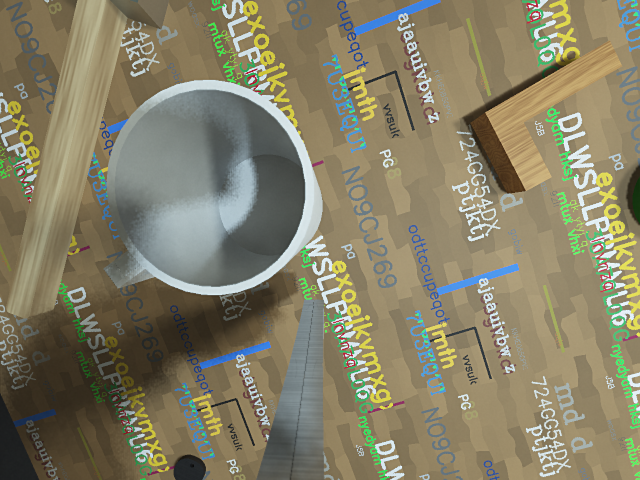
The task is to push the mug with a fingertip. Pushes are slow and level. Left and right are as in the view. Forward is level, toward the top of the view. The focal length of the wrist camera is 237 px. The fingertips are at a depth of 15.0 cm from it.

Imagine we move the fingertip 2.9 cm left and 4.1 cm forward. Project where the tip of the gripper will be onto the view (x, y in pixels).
(268, 243)

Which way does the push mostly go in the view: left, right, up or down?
up

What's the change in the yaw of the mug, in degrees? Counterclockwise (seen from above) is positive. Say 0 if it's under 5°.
0

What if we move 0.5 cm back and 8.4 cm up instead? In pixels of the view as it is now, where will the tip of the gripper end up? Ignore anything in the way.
(294, 434)

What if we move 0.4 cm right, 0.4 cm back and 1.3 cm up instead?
(319, 323)

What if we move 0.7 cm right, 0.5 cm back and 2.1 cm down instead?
(325, 305)

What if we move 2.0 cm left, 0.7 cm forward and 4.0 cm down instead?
(293, 281)

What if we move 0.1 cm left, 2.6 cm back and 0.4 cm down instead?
(314, 345)
